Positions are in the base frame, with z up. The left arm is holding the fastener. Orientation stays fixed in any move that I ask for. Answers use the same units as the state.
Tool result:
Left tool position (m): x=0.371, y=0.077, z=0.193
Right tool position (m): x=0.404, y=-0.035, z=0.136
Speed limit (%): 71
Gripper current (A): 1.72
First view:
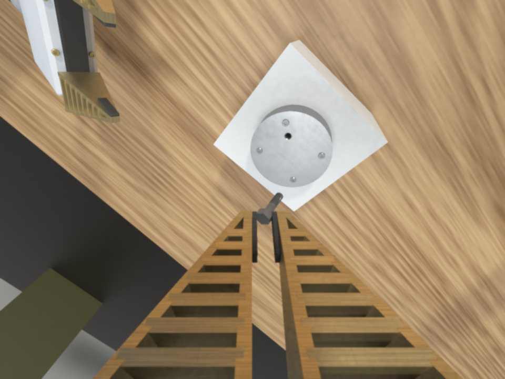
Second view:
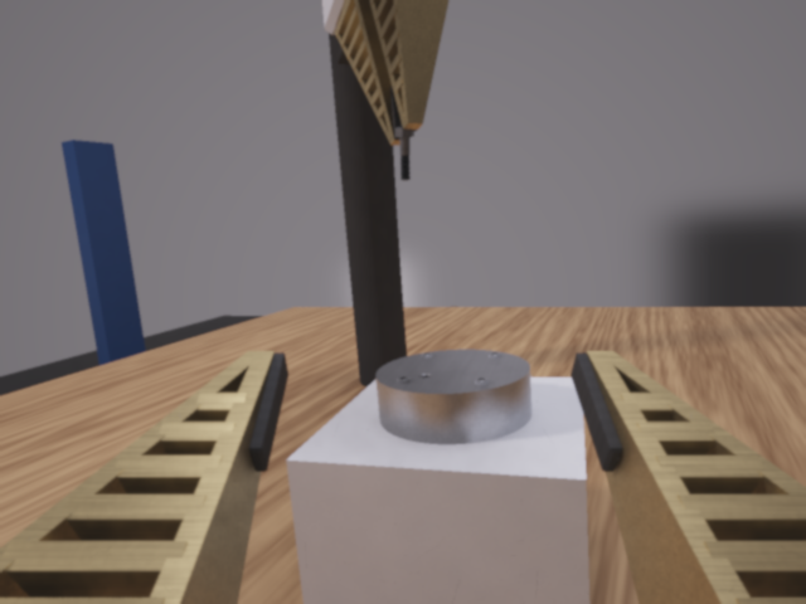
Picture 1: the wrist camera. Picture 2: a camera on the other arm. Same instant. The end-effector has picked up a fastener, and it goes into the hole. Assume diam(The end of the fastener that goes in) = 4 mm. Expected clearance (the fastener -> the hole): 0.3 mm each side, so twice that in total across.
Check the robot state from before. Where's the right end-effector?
x=0.404, y=-0.035, z=0.136

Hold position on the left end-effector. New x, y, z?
x=0.371, y=0.077, z=0.193

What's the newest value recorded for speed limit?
71%
